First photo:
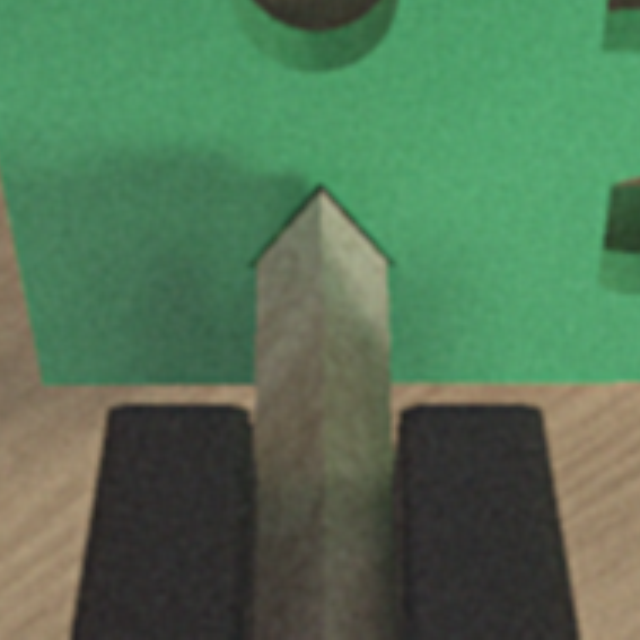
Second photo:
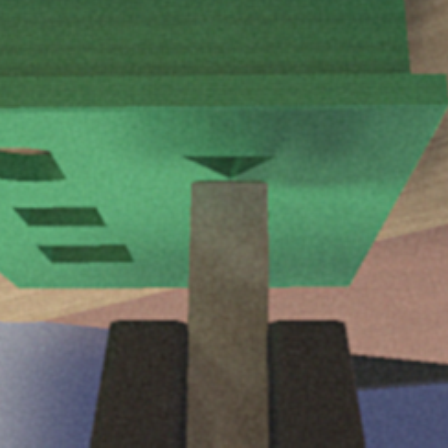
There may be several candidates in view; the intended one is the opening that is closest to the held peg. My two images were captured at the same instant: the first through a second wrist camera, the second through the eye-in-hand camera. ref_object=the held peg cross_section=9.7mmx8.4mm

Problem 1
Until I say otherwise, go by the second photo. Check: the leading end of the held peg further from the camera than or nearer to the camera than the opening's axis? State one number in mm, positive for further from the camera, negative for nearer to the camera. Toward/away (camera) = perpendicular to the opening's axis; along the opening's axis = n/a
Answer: 3.1
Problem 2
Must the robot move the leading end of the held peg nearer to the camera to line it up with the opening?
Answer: yes
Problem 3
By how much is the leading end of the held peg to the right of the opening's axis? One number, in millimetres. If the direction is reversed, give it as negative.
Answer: 0.0
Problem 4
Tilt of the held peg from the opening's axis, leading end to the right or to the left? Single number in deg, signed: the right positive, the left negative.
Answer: 1
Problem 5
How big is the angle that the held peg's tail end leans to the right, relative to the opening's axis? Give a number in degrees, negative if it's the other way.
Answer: -1
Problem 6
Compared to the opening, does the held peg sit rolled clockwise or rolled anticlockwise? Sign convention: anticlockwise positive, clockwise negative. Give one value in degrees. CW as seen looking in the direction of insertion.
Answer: -1
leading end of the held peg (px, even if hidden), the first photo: (321, 233)
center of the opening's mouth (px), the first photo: (321, 239)
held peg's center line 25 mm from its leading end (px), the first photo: (324, 548)
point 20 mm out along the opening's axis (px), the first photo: (320, 476)
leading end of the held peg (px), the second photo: (229, 184)
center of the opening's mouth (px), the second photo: (229, 164)
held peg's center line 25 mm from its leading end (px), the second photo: (227, 393)
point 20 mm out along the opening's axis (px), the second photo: (230, 329)
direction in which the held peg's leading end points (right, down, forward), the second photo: [0.01, -0.90, 0.44]
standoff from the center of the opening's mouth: 1.8 mm
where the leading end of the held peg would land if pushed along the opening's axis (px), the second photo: (229, 171)
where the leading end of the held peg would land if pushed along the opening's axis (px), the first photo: (321, 213)
